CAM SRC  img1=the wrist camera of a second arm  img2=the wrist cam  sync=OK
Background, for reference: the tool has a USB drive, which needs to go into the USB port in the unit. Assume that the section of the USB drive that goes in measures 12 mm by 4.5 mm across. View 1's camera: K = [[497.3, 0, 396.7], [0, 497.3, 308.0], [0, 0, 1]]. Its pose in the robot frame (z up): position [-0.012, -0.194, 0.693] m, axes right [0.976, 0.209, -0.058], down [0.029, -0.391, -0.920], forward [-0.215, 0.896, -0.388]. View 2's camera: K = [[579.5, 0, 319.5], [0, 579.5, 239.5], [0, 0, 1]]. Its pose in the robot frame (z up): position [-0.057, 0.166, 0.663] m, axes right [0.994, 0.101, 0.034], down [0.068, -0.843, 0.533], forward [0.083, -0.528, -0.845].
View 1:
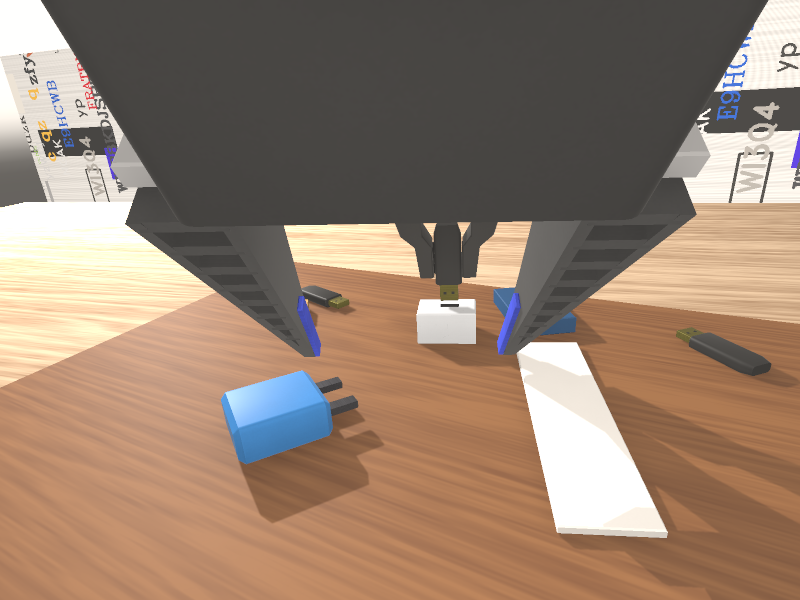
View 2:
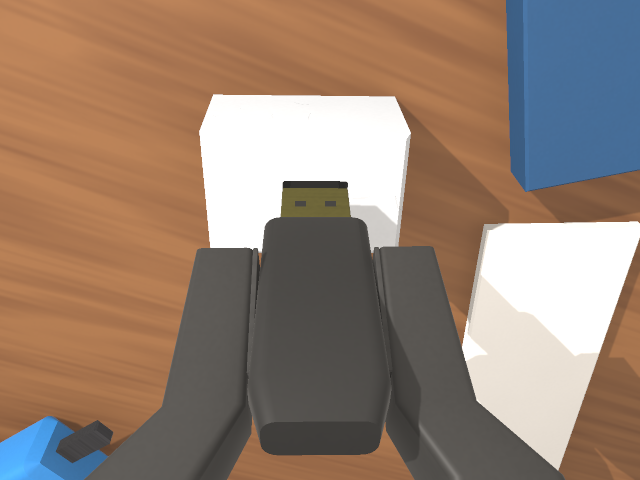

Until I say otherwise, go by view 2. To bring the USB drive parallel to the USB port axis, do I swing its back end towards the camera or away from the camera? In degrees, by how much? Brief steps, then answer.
Tip at (315,198)
50 mm back along its center line: (320,422)
If it were straight, that would be at (326,407)
The difference has a component of 15.2 px away from the camera
At about 6.01 px/mm, that's 15.2 / 6.01 = 2.5 mm
Its back end leans asin(2.5 / 50) = 3° that way, so its tip points towards the camera
So: Towards, 3°
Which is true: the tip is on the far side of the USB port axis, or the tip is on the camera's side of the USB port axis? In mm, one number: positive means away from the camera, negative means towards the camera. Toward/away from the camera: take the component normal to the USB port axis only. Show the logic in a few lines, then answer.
View 2: tip at (315,198), USB port at (315,192)
View 1: tip at (449,299), USB port at (449,305)
Let g be the gap along the axis, d the offset away from view 2's camera, and s the offset to the right in view 2
s ≈ -0.1 mm
In view 2 it looks 1.0 mm out along the axis: 0.46 g + 0.89 d = 1.0
In view 1 it looks 4.1 mm out along the axis: 0.92 g - 0.39 d + 0.01 s = 4.1
Solving: g = 4.0 mm, d = -1.0 mm
So: -1.0
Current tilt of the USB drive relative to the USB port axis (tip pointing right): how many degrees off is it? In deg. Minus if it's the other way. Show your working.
Tip at (315,198)
50 mm back along its center line: (320,422)
If it were straight, that would be at (326,407)
The difference has a component of 7.9 px left
At about 8.79 px/mm, that's 7.9 / 8.79 = 0.9 mm
Its back end leans asin(0.9 / 50) = 1° that way, so its tip points right
So: 1
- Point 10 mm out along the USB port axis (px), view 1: (449,291)
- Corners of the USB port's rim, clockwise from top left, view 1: (440,304), (459,303), (458,306), (440,306)
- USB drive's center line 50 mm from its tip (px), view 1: (446,227)
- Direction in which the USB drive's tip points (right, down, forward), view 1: [0.08, 0.90, 0.43]
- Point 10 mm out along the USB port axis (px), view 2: (316,218)
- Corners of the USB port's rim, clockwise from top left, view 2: (282,181), (348,181), (346,204), (282,204)
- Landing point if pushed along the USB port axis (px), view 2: (314,188)
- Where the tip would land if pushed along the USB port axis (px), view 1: (449,304)
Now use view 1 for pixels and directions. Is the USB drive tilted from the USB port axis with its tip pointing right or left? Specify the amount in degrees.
Right, 1°
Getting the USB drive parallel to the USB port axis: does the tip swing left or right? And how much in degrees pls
Left, 1°
